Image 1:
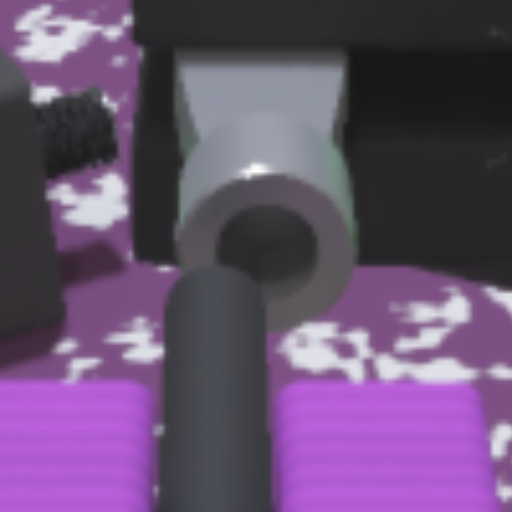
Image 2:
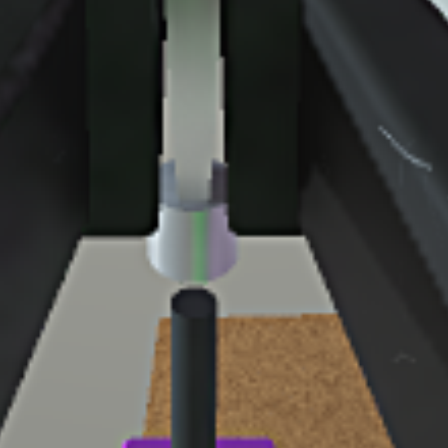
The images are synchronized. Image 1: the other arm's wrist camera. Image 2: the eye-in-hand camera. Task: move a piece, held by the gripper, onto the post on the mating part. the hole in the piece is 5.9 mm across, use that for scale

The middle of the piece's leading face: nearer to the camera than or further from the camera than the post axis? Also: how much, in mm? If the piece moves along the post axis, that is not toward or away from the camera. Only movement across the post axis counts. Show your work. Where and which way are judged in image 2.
Image 2: leading end at [193, 255], post at [193, 302]
Image 1: leading end at [267, 252], post at [215, 311]
Let g be the gap along the axis, d the offset away from image 2's camera, and s the offset to the right in image 2
s ≈ 0.0 mm
In image 2 it looks 4.8 mm out along the axis: 0.79 g + 0.62 d = 4.8
In image 1 it looks 2.9 mm across the axis (right is positive): -1.0 d = 2.9
Solving: g = 8.4 mm, d = -2.9 mm
=> nearer, 2.9 mm

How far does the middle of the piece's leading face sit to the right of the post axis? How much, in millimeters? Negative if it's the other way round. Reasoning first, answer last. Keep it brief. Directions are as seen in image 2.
Leading end at [193, 255], post at [193, 302]
Gap along the axis ≈ 8.4 mm
Pushed straight on, it lands at [193, 319]
Its miss has a component of 0.1 px to the left
Scale that way ≈ 8.67 px/mm
Offset = 0.1 / 8.67 = 0.0 mm
=> 0.0
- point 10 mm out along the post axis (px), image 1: [215, 242]
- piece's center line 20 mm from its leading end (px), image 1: [262, 130]
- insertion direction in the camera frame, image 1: [0.00, 0.36, -0.93]
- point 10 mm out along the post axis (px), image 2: [193, 226]
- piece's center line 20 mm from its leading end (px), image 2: [193, 95]
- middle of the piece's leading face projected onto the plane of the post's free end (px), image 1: [269, 311]
